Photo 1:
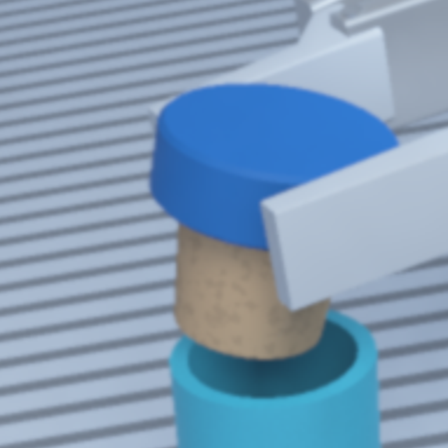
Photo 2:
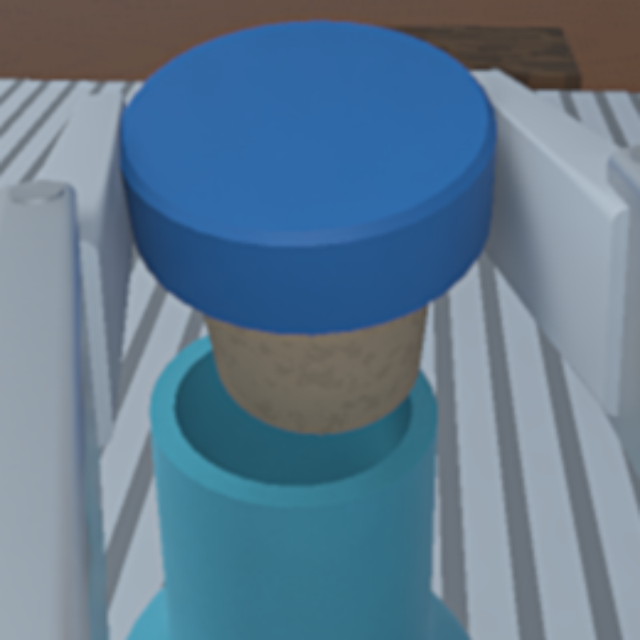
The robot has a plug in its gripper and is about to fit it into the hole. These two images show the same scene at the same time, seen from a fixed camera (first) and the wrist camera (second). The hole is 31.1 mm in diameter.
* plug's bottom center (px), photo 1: (247, 321)
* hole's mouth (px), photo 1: (272, 354)
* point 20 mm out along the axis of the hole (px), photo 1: (265, 257)
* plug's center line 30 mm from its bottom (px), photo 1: (271, 171)
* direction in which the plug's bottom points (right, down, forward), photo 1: [-0.07, 0.85, 0.53]
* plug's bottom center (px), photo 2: (317, 348)
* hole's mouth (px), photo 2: (291, 399)
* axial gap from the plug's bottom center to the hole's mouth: 6 mm
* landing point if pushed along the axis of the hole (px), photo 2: (317, 384)
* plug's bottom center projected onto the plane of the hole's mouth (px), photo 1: (249, 349)
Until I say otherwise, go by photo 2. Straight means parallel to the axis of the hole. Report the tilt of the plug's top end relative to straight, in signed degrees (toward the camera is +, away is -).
+11.9°
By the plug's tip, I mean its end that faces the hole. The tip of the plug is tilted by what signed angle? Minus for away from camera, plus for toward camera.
-11.9°
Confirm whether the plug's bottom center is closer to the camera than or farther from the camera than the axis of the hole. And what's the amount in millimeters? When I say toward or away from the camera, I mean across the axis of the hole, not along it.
farther, 3 mm
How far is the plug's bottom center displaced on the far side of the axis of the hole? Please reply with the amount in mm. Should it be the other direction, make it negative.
+3
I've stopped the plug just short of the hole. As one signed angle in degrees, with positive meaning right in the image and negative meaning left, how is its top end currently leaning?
-2.3°
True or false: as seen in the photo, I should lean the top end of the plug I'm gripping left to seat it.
False
